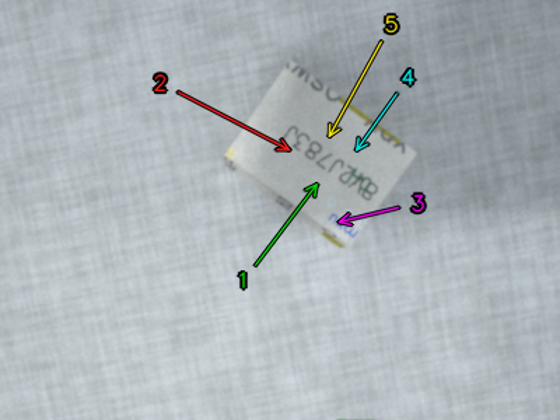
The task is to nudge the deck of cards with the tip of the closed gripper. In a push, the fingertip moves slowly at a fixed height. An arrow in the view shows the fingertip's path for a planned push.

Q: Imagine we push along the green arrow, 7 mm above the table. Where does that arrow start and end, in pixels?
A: From (255, 265) to (316, 184)

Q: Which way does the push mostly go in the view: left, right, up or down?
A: up

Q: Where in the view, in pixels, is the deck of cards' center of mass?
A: (316, 159)

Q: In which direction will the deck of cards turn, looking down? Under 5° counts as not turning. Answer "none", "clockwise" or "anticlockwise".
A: anticlockwise
